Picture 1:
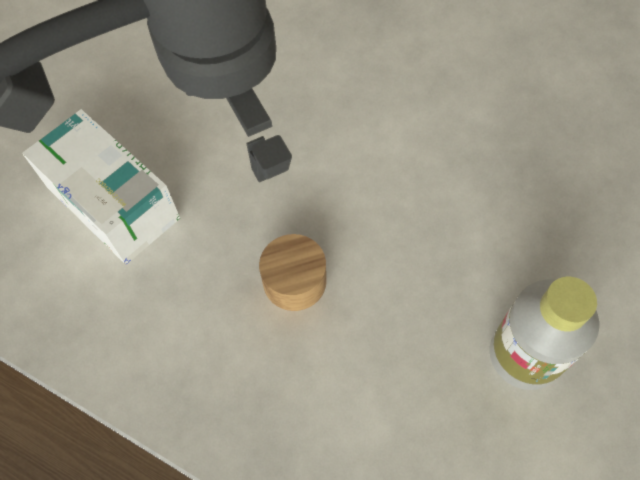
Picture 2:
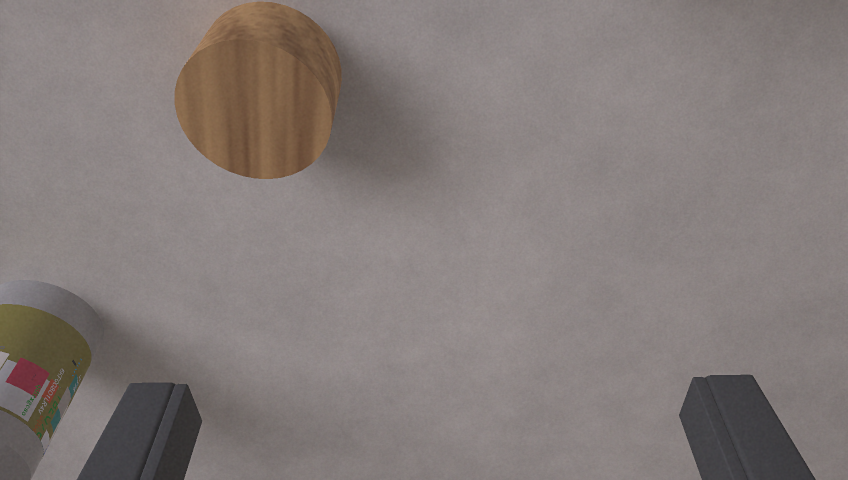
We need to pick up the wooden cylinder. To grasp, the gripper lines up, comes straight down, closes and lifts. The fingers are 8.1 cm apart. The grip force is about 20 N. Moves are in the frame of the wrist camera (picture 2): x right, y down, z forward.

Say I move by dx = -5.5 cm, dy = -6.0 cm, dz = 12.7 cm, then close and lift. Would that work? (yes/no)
no
